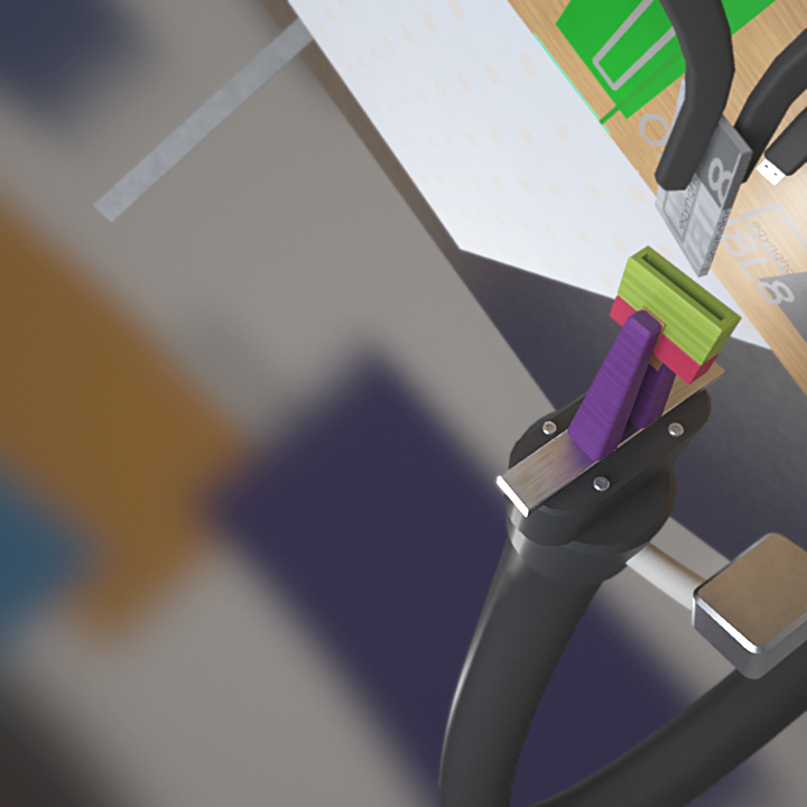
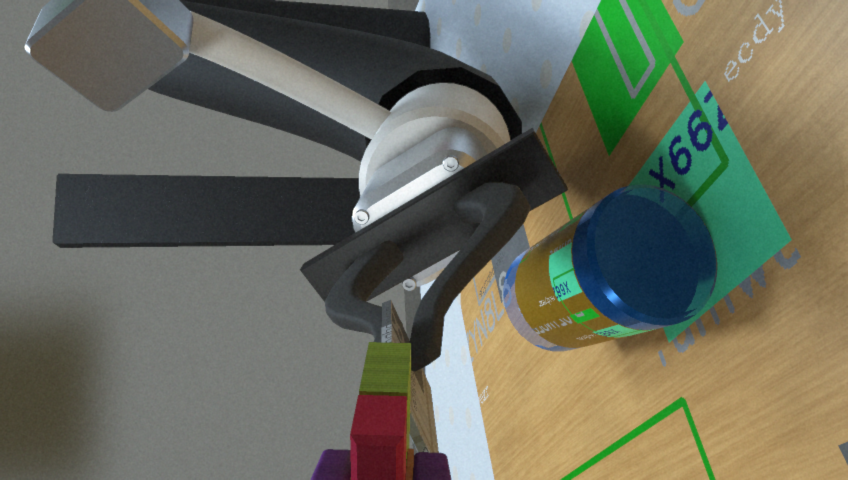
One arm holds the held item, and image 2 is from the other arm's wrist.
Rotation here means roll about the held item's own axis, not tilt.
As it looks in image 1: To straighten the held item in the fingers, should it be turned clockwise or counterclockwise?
Clockwise
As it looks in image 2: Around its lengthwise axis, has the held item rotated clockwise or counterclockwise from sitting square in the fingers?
Clockwise
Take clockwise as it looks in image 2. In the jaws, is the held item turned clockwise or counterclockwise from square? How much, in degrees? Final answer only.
11.1° clockwise
